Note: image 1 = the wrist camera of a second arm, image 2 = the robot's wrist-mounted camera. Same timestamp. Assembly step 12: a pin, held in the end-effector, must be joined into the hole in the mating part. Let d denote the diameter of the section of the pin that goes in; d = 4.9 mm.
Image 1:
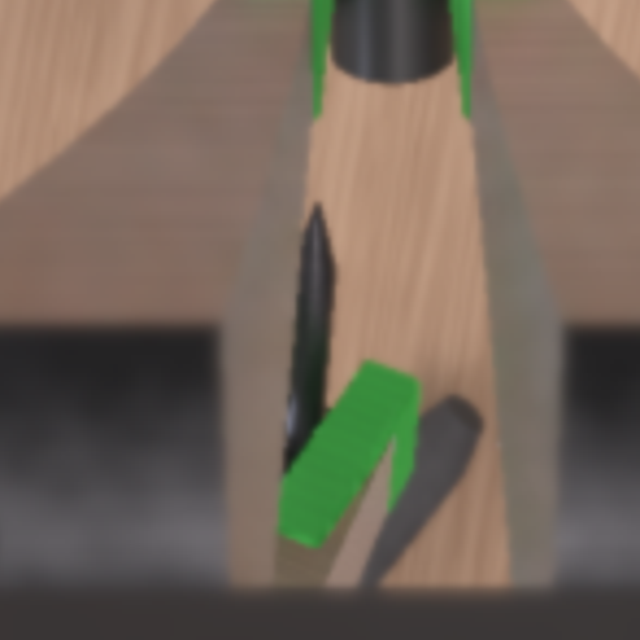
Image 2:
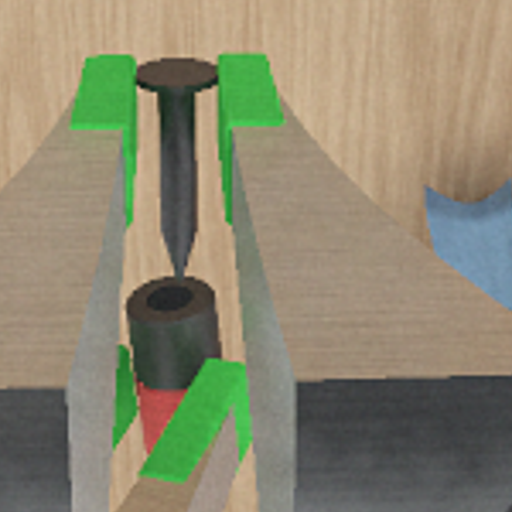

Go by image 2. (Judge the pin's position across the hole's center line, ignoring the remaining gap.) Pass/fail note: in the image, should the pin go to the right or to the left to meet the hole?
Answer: To the left

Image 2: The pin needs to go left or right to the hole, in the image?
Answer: Left

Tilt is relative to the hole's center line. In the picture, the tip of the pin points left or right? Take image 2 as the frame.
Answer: left

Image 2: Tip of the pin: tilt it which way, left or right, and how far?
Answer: 5° to the right

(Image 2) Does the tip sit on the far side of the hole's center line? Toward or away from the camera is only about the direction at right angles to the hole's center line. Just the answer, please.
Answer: no

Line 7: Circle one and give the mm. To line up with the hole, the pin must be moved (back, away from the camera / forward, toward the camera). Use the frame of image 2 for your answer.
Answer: Back, away from the camera, 13.3 mm

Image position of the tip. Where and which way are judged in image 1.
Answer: (318, 204)

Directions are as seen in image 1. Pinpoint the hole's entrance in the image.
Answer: (393, 56)

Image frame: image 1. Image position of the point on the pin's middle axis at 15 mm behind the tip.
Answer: (308, 333)

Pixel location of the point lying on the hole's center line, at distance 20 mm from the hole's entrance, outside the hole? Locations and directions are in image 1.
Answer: (394, 227)

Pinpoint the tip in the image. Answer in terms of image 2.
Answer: (179, 280)

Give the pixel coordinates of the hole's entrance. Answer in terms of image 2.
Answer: (170, 298)

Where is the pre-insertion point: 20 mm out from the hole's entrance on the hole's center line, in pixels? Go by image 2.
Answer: (154, 171)

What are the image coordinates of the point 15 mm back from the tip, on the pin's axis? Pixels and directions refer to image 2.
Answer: (178, 174)

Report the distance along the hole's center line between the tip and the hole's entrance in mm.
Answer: 10.3 mm

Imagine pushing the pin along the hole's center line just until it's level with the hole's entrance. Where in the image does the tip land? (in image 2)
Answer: (188, 349)

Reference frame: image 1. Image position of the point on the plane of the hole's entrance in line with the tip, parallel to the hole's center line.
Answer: (315, 109)

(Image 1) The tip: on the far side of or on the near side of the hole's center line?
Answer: near side

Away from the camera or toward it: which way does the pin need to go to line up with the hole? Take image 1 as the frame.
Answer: away
